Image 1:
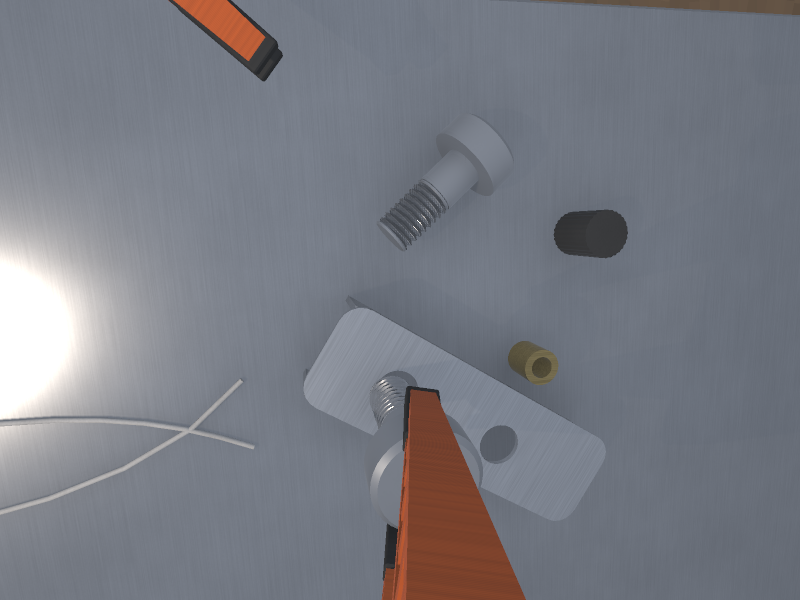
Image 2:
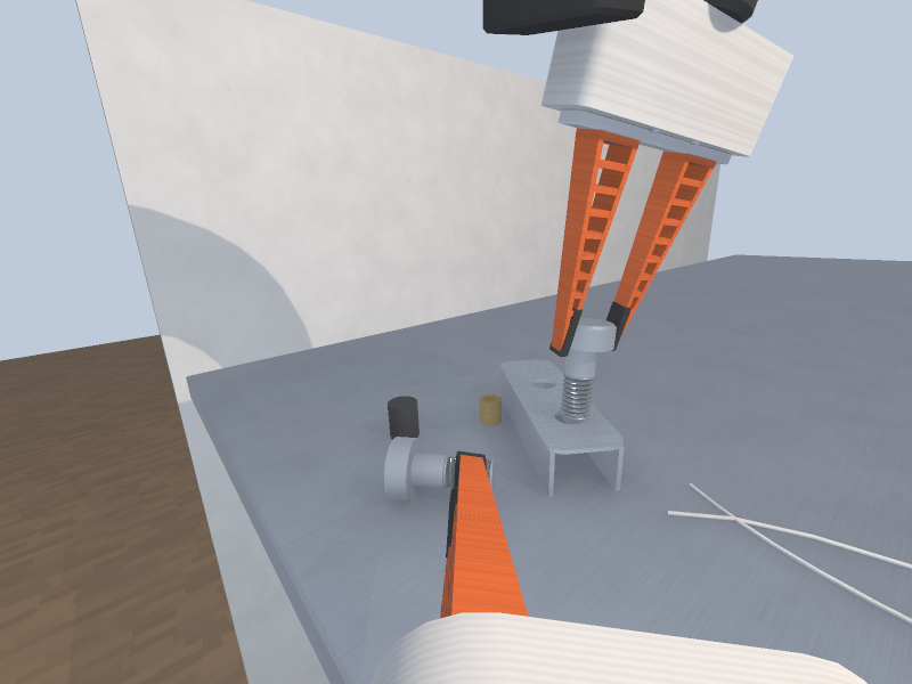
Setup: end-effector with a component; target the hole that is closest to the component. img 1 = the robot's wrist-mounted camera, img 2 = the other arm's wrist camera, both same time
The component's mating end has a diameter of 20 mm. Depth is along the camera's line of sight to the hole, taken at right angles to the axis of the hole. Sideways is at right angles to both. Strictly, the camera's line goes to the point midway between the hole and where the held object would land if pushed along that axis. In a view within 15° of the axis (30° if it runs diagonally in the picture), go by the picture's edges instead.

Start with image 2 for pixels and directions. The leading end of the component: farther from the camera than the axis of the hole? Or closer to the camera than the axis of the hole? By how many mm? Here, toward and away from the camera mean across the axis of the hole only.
closer, 3 mm

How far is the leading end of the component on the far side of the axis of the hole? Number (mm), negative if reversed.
-3

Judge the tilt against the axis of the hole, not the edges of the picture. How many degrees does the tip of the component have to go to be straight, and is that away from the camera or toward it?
5°, away from the camera

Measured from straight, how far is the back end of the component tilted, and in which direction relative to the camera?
5°, away from the camera

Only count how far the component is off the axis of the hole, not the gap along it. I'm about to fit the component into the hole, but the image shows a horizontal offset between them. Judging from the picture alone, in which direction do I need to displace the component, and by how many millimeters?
Left, 3 mm.

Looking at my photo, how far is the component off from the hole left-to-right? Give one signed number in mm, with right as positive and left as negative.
+3 mm

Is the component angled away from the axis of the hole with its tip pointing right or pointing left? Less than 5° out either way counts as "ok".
ok

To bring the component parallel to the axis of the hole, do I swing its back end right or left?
left
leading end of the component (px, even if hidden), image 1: [390, 394]
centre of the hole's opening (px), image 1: [397, 391]
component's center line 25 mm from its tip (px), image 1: [402, 422]
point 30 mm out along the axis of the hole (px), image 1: [412, 417]
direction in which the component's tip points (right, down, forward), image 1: [-0.22, -0.26, 0.94]
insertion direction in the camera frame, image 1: [-0.21, -0.15, 0.97]
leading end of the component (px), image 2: [574, 414]
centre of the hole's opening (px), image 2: [569, 417]
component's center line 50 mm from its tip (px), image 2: [583, 343]
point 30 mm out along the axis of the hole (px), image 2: [571, 376]
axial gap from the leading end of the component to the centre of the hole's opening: 3 mm
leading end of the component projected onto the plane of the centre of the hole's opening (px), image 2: [574, 419]
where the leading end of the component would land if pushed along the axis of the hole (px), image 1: [388, 392]
